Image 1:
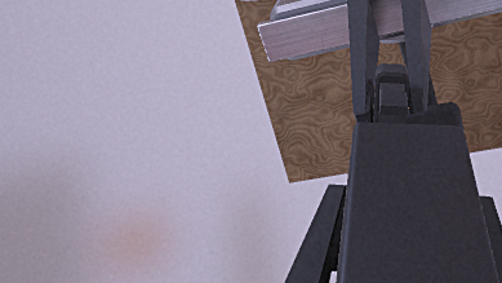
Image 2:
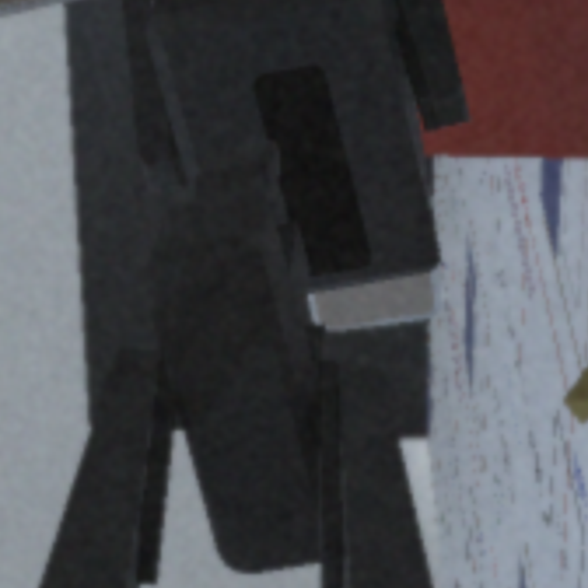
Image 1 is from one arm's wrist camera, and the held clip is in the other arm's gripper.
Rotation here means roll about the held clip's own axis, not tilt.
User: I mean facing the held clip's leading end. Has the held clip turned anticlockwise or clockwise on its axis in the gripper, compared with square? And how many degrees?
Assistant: clockwise, 17 degrees

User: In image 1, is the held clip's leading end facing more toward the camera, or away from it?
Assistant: toward

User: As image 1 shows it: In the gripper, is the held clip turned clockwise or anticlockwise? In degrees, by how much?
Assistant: clockwise, 17 degrees

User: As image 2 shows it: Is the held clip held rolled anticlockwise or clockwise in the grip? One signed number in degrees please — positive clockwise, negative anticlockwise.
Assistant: -17

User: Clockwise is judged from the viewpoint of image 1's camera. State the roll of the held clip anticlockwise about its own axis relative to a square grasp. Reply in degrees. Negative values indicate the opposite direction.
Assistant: -17
